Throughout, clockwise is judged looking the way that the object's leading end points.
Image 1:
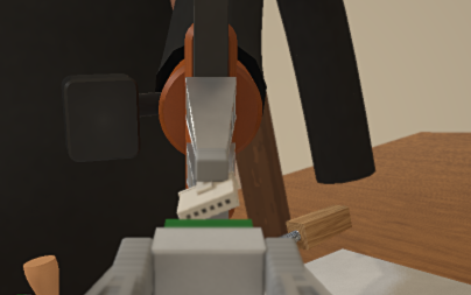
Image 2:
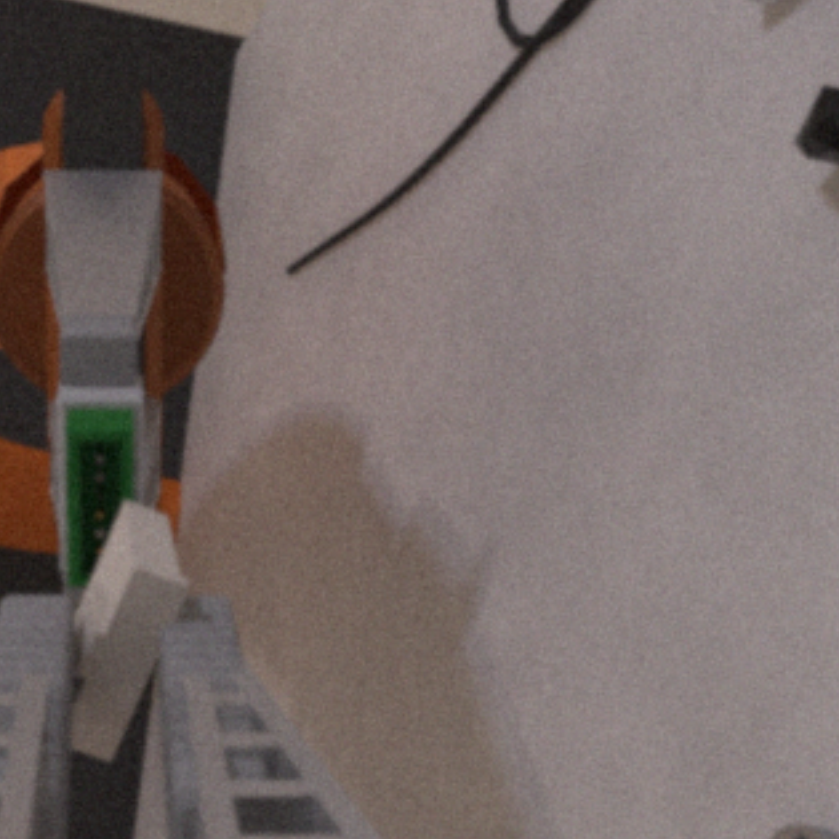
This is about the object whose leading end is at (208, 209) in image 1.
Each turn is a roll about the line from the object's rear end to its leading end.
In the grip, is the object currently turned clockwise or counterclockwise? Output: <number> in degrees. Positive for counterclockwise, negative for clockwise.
-22
